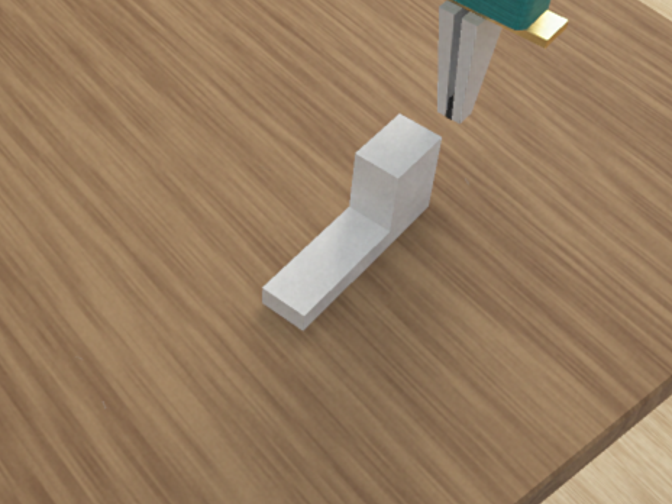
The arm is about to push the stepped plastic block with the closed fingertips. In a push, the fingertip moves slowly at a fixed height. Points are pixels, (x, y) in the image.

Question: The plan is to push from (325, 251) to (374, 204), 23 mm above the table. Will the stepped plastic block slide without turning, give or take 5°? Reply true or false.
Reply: true
